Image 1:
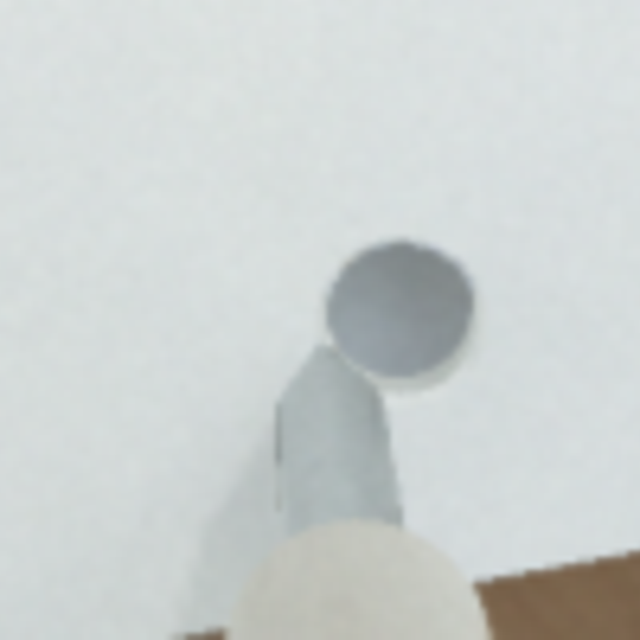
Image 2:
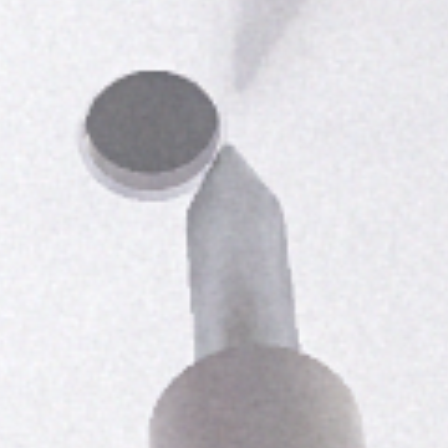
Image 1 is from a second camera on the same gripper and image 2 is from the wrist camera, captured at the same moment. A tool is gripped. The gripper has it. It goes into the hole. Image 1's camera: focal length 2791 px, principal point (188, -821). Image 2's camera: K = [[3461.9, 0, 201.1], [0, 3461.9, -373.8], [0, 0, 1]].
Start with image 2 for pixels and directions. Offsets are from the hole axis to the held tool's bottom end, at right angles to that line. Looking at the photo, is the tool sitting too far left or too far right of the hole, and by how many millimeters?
Too far right, 4.5 mm
